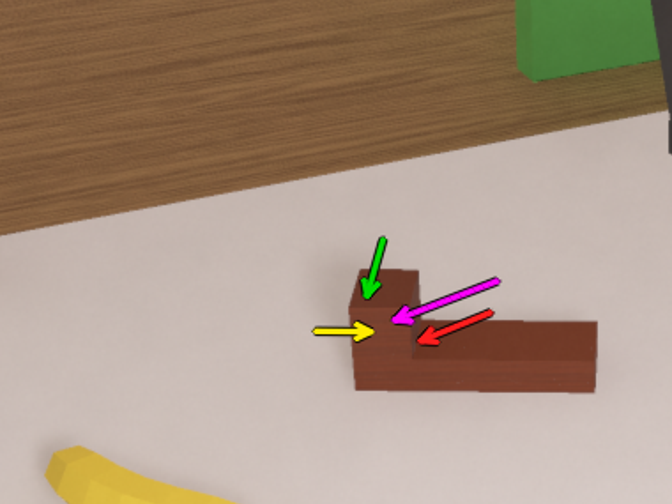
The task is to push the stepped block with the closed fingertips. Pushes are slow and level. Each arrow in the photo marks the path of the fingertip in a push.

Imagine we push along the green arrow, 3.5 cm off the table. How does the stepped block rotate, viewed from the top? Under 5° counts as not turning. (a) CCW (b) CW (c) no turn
a
